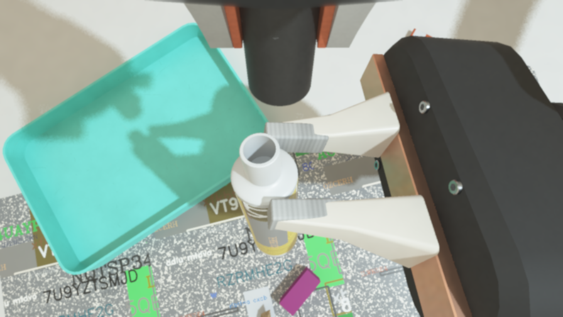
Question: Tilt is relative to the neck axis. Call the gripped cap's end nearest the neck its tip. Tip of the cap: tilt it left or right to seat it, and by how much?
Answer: Right by 2.6°
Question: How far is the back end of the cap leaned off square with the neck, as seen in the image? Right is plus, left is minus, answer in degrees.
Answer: 2.6°
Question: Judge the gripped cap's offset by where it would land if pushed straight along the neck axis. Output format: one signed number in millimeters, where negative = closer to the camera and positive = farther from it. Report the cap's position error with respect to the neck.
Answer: 10
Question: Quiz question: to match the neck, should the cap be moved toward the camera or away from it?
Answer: Toward it
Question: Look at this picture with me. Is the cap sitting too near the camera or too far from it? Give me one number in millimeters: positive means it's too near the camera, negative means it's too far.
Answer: -10 mm
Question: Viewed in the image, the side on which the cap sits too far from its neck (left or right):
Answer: Right
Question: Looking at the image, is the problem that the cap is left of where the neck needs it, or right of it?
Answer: It's right of it.
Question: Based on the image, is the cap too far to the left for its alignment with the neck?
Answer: No
